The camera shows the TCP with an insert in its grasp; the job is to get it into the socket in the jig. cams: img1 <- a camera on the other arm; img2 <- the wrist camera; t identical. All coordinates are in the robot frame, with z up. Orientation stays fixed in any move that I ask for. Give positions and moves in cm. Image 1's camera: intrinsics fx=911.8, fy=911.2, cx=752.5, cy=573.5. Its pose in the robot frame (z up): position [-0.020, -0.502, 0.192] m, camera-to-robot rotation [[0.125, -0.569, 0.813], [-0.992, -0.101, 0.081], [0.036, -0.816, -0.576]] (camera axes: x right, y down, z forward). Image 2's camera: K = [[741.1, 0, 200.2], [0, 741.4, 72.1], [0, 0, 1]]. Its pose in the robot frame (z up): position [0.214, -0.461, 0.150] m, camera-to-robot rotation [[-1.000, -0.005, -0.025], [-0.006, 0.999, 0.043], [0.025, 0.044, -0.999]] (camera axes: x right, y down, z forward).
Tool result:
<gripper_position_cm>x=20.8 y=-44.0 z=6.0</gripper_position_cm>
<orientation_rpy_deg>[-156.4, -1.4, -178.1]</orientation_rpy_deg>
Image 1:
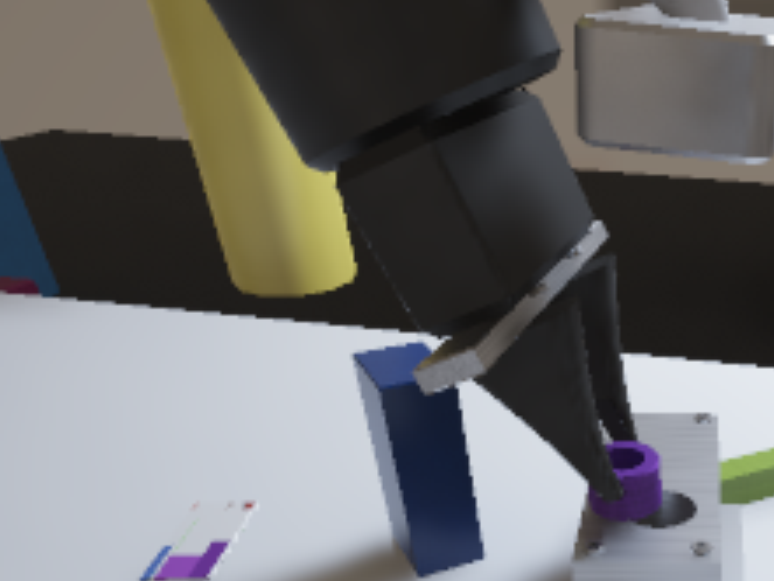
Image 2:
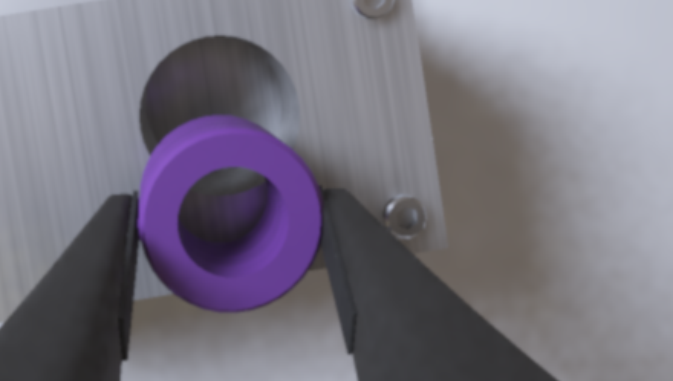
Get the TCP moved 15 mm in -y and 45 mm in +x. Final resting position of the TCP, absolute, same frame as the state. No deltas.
x=25.3 y=-45.5 z=6.0
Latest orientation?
[-156.4, -1.4, -178.1]
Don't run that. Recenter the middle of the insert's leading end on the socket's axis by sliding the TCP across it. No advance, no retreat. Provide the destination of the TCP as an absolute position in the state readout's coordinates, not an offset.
x=20.8 y=-45.0 z=6.0
